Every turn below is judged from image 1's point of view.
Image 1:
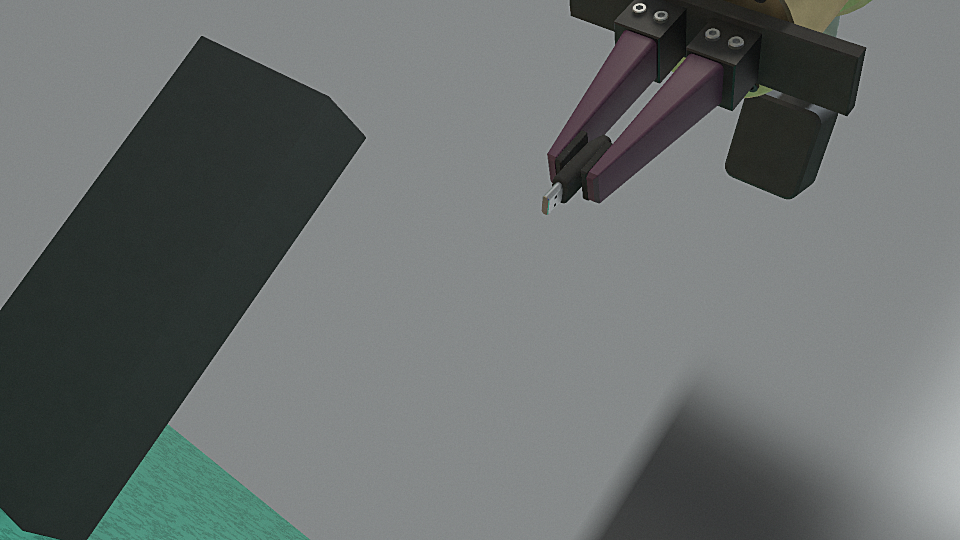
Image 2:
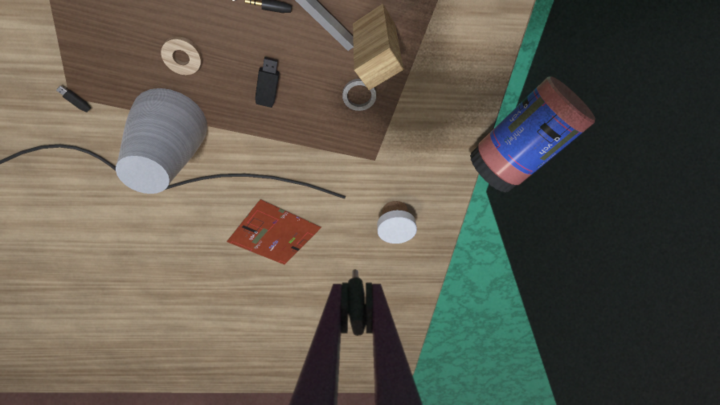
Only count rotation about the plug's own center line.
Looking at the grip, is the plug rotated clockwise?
yes
